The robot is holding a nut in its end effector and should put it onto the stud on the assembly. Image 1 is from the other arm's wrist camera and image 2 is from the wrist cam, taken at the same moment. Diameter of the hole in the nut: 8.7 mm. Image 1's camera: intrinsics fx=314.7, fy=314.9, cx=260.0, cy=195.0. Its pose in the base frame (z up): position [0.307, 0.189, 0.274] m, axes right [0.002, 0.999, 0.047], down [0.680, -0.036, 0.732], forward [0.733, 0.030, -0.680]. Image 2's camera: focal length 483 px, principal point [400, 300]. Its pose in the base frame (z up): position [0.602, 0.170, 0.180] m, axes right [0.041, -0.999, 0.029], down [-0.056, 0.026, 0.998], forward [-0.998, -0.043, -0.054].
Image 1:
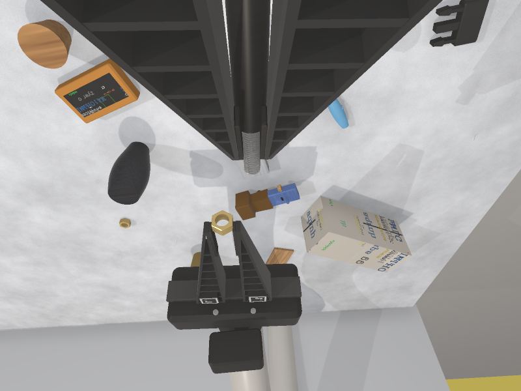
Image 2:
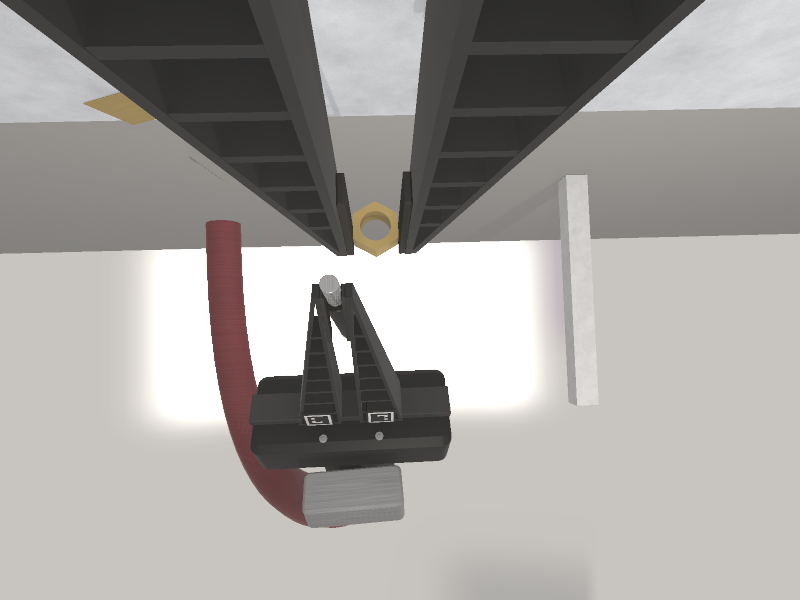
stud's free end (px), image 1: [252, 168]
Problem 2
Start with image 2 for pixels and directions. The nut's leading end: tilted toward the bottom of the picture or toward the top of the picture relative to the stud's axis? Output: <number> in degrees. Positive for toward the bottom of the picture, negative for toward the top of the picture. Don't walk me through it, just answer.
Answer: 0
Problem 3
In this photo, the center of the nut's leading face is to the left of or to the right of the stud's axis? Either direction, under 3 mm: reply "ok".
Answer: right
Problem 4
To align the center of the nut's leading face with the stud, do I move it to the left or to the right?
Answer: left
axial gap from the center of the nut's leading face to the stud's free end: 51.5 mm
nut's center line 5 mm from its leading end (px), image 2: [375, 227]
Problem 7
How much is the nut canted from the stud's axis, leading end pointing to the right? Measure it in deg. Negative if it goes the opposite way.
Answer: 0
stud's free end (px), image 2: [328, 283]
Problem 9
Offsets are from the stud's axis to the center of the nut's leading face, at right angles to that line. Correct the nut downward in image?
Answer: Yes
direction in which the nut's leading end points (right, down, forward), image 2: [-0.04, 0.19, 0.98]
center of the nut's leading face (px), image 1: [222, 220]
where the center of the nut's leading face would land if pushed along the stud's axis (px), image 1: [211, 166]
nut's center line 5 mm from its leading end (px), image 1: [222, 224]
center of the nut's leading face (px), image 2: [375, 233]
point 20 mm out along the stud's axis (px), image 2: [322, 270]
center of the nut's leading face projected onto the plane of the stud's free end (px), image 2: [377, 276]
